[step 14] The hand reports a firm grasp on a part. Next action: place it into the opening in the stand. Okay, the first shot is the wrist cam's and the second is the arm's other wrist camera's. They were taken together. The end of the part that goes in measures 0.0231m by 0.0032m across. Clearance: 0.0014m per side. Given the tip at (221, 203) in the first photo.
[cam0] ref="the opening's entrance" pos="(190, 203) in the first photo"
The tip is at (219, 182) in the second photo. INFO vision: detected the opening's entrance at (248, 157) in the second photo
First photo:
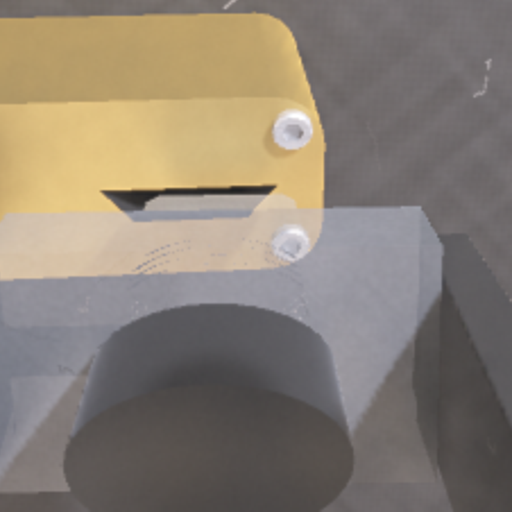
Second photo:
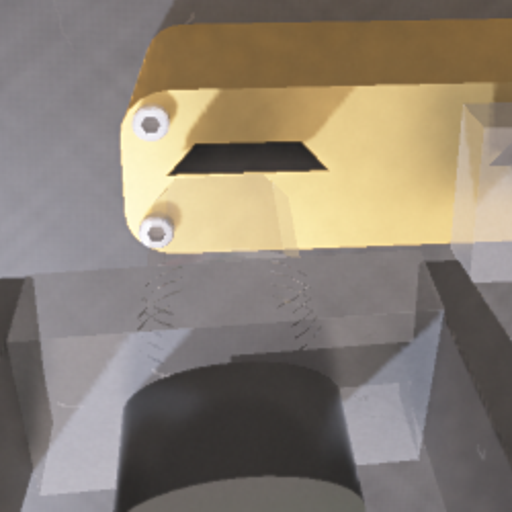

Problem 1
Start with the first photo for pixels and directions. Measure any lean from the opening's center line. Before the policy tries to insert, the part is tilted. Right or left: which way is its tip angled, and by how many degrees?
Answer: Right, 2 degrees
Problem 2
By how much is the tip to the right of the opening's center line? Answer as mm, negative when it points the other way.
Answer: 5.1
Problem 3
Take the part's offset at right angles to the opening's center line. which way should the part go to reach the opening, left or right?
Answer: left
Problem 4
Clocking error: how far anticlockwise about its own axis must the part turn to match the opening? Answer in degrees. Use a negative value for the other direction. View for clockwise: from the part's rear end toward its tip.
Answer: 0
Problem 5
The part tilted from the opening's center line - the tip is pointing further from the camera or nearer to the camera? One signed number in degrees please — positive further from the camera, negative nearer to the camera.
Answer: 9
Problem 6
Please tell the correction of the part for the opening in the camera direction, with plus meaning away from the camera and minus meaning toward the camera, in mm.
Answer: +2.5 mm
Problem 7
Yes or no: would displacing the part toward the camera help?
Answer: No
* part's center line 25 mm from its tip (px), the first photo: (217, 288)
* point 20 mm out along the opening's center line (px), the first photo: (187, 286)
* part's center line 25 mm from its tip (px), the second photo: (226, 297)
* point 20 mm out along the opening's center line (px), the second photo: (253, 221)
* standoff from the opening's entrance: 3.9 mm
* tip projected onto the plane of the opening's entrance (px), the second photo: (219, 171)
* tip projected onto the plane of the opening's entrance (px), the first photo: (220, 189)
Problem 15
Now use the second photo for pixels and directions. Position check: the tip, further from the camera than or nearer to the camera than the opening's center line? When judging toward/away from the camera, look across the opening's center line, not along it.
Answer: further
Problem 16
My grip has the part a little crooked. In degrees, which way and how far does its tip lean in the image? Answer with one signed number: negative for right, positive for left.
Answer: 2°
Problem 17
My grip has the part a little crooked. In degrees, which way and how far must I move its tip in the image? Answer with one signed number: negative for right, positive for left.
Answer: -2°
